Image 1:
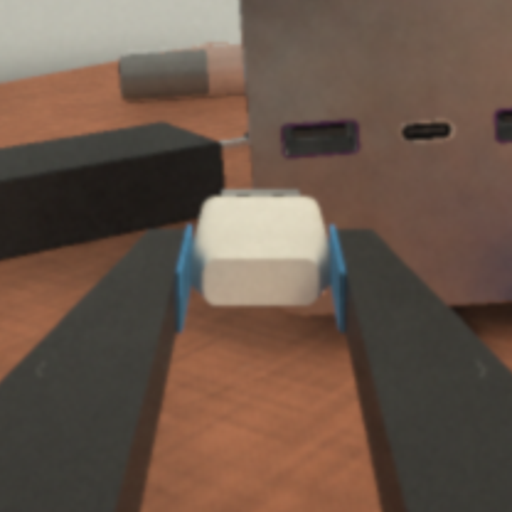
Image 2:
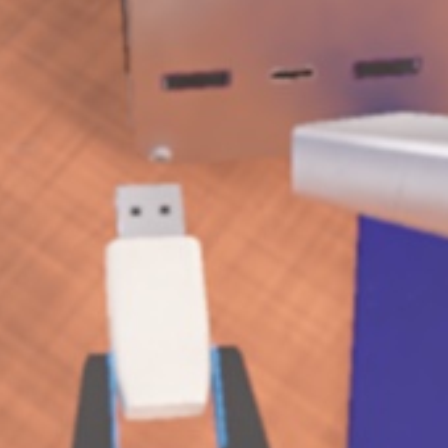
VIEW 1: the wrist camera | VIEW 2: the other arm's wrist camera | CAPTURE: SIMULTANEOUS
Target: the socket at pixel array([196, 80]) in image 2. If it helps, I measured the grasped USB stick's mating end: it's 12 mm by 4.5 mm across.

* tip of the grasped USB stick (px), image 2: (147, 191)
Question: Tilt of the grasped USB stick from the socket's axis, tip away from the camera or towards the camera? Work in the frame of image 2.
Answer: away
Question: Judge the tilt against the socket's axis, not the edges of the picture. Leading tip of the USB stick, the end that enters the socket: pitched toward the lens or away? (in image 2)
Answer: Away
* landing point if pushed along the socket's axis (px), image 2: (140, 98)
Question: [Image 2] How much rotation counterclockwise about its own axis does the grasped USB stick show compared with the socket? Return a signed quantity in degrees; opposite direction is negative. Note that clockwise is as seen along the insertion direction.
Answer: -4
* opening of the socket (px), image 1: (320, 138)
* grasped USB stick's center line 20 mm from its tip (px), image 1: (260, 233)
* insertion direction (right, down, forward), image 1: [0.00, -0.12, 0.99]
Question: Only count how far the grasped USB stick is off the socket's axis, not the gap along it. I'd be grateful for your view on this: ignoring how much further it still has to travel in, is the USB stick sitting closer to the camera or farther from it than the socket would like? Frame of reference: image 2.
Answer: farther
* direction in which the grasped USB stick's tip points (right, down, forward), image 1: [0.00, -0.06, 1.00]
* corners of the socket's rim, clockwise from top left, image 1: (283, 126), (355, 121), (357, 150), (285, 156)
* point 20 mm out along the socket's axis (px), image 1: (327, 165)
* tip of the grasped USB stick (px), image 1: (260, 202)
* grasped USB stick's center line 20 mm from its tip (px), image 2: (155, 287)
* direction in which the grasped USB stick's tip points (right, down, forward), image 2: [-0.12, -0.75, 0.65]
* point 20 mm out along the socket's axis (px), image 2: (205, 170)
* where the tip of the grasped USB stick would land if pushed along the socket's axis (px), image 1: (260, 171)
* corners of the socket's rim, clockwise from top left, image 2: (163, 75), (229, 70), (228, 85), (163, 90)
